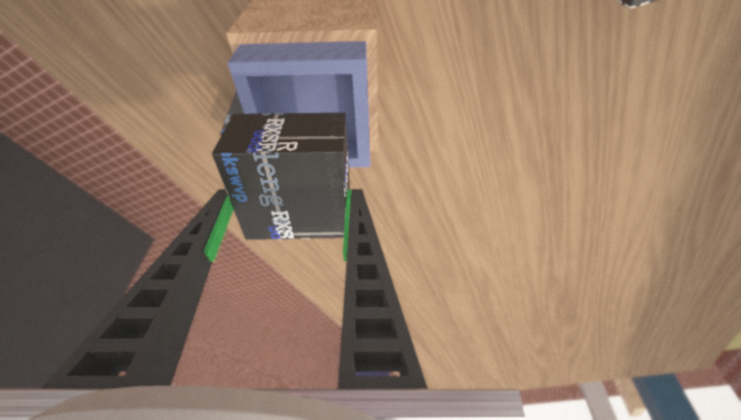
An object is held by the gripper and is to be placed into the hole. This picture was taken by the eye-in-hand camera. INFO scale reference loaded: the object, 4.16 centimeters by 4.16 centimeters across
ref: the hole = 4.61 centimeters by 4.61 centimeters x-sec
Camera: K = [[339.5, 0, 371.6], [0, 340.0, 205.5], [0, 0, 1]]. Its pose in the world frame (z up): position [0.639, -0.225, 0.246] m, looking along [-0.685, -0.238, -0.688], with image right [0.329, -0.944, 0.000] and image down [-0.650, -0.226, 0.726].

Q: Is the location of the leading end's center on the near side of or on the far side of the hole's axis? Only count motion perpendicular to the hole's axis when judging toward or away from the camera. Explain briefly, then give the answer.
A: Leading end at [298, 158], hole at [307, 121]
Gap along the axis ≈ 30.5 mm
Pushed straight in, it lands at [307, 117]
Its miss has a component of 3.6 px to the near side
Scale that way ≈ 1.77 px/mm
Offset = 3.6 / 1.77 = 2.0 mm
Final answer: Near side
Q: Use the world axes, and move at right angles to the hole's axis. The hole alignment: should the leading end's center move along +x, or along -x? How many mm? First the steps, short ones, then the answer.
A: Move right ≈ 0.3 mm, along [0.00, -1.00, 0.00]
Move to the far side ≈ 2.0 mm, along [-1.00, 0.00, 0.00]
x: 0.3 × 0.0 + 2.0 × -1.0 = -2.0 mm
Final answer: 2.0 mm -x
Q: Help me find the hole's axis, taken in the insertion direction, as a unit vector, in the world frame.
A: [0.00, 0.00, -1.00]
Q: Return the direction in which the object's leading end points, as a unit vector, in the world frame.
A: [-0.06, 0.01, -1.00]
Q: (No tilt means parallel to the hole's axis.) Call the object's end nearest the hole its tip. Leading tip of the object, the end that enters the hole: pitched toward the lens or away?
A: Away
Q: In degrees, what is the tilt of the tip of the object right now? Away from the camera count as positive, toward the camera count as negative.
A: +3°
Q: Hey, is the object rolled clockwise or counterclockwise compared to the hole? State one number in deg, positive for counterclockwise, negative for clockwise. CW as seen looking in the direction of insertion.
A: -1
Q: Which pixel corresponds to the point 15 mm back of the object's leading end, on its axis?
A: [293, 181]
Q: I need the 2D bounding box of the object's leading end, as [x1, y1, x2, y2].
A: [235, 112, 349, 195]
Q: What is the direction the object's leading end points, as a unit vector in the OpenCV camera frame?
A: [-0.02, -0.69, 0.72]
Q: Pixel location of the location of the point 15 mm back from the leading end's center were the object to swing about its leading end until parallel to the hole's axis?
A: [292, 182]
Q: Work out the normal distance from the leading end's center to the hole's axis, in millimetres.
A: 2.0
